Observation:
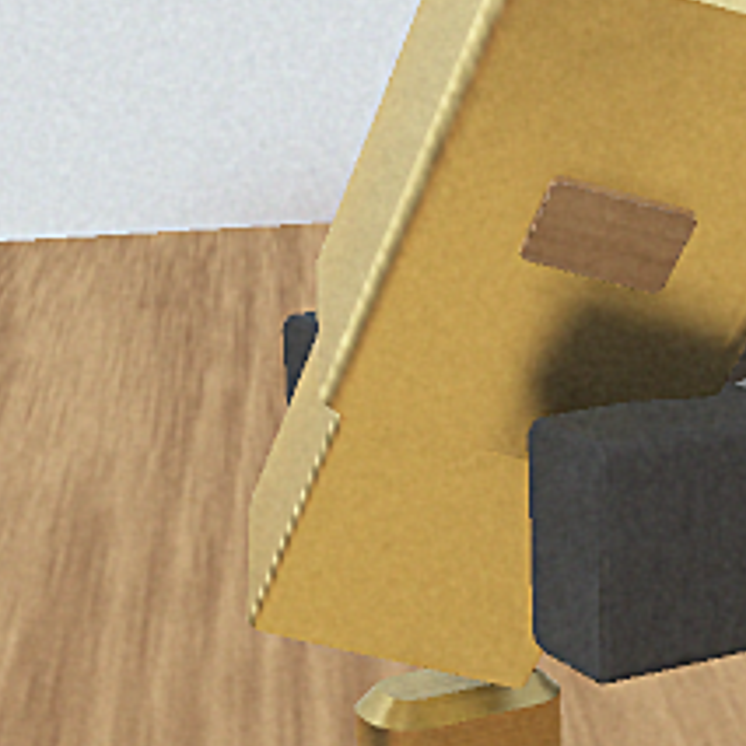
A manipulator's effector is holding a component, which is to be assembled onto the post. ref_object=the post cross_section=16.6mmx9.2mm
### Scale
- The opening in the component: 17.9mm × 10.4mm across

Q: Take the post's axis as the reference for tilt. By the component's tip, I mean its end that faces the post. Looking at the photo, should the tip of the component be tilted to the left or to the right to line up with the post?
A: To the right.

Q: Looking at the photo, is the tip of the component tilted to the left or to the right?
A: To the left.

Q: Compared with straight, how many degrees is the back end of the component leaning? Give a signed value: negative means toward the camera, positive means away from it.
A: -25°

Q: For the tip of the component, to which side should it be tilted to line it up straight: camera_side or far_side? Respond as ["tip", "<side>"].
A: ["tip", "camera_side"]

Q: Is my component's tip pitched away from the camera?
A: Yes.

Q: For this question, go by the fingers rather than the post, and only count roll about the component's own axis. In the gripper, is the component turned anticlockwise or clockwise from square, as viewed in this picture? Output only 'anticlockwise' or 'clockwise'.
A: clockwise

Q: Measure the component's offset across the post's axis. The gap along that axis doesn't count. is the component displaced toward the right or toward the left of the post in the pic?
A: toward the left

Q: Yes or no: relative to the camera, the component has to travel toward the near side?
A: Yes

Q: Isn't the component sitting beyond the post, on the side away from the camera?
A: Yes

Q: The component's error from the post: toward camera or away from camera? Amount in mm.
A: Away from camera, 2 mm.

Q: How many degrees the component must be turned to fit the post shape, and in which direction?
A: 22° counterclockwise
